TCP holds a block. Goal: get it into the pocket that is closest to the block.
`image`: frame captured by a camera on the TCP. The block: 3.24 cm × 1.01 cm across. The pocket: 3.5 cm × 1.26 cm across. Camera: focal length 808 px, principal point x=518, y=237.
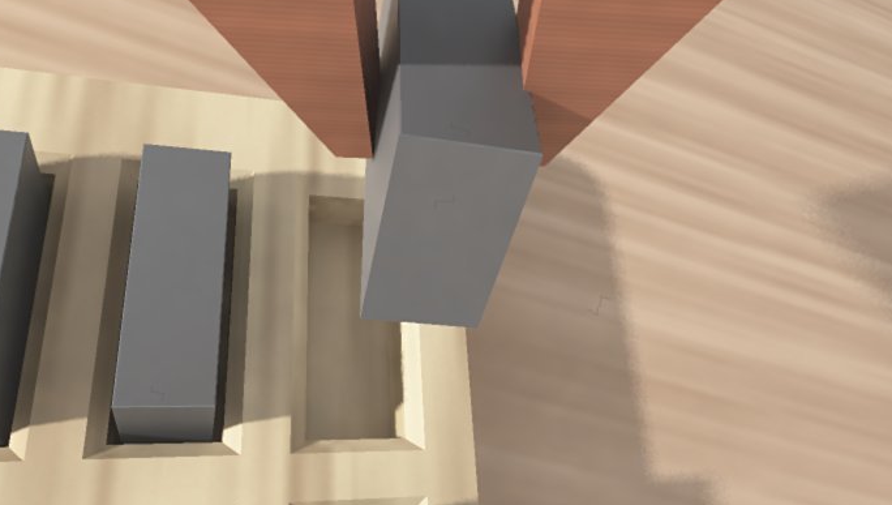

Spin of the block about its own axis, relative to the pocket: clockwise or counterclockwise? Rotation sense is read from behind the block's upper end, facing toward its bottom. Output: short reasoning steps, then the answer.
Across its bottom, its midline runs from x=364, y=187 to x=465, y=199
Matched to the pocket, that would run from x=364, y=190 to x=465, y=196
So it's rolled about 5° clockwise
Final answer: Clockwise
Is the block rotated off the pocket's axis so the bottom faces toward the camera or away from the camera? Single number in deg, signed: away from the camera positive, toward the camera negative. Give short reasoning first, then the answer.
Bottom at x=416, y=193
20 mm back along its center line: x=459, y=19
If it were straight, that would be at x=476, y=70
The difference has a component of 44.9 px away from the camera
At about 9.19 px/mm, that's 44.9 / 9.19 = 4.9 mm
Its upper end leans asin(4.9 / 20) = 14° that way, so its bottom points toward the camera
Final answer: -14
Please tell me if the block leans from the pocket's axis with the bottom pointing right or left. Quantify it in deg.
Right, 9°
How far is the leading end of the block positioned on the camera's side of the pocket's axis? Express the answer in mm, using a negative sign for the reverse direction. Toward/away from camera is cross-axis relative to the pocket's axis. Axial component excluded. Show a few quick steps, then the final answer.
Bottom at x=416, y=193, pocket at x=357, y=305
Gap along the axis ≈ 33.4 mm
Pushed straight in, it lands at x=357, y=315
Its miss has a component of 9.1 px toward the camera
Scale that way ≈ 6.95 px/mm
Offset = 9.1 / 6.95 = 1.3 mm
Final answer: 1.3
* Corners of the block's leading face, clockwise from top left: x=368, y=87, x=457, y=101, x=477, y=329, x=359, y=319
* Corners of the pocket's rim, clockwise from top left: x=310, y=187, x=399, y=195, x=408, y=434, x=307, y=436
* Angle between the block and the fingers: 20°
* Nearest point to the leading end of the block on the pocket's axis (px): x=416, y=181
